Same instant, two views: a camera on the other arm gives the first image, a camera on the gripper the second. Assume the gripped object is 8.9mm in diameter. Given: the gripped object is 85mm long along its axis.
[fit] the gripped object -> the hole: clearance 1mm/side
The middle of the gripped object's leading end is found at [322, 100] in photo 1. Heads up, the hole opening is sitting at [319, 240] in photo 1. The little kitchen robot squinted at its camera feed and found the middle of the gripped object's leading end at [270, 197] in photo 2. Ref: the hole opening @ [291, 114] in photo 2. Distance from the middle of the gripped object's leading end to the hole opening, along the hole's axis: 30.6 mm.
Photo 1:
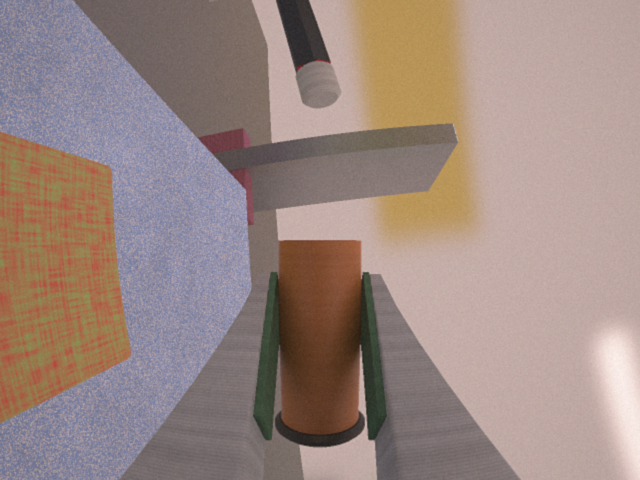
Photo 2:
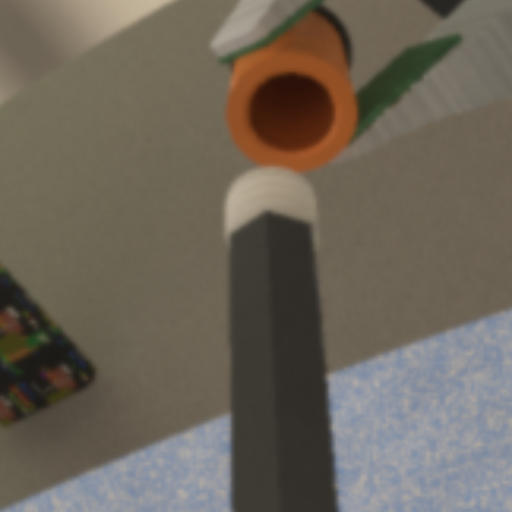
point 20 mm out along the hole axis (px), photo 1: [319, 142]
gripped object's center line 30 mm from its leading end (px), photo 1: [294, 9]
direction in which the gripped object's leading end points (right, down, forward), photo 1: [0.24, 0.96, -0.14]
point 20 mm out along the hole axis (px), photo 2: [292, 159]
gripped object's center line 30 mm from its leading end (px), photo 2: [281, 400]
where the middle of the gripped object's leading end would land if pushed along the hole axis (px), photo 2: [273, 120]
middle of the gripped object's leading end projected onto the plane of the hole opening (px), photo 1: [322, 240]
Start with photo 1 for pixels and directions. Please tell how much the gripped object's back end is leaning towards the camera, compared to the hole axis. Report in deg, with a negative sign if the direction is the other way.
-7
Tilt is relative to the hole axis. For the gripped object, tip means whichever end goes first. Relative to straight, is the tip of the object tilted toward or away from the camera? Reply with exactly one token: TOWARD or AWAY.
TOWARD
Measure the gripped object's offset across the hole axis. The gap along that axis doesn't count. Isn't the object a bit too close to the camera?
No
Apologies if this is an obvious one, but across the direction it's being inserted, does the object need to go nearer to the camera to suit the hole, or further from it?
nearer
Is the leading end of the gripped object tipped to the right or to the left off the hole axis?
right
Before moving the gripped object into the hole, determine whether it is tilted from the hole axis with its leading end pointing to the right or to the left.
right
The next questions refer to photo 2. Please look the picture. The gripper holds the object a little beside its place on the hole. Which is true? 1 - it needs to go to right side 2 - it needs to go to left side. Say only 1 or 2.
1
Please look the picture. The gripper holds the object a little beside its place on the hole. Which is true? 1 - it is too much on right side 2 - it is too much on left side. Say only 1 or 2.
2
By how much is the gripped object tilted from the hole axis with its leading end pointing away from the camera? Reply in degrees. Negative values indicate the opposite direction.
-15
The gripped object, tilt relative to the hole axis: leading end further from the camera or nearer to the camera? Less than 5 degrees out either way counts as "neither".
nearer
